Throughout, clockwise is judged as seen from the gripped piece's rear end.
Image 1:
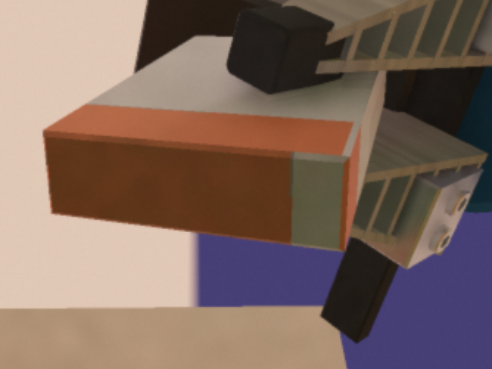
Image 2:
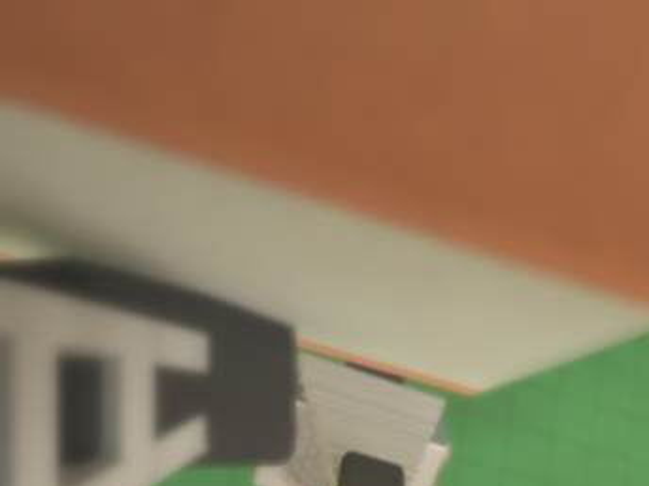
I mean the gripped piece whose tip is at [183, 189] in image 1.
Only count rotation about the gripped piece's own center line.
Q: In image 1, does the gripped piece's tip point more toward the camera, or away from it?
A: Toward
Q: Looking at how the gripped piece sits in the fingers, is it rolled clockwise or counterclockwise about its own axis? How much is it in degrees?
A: Clockwise, 15°
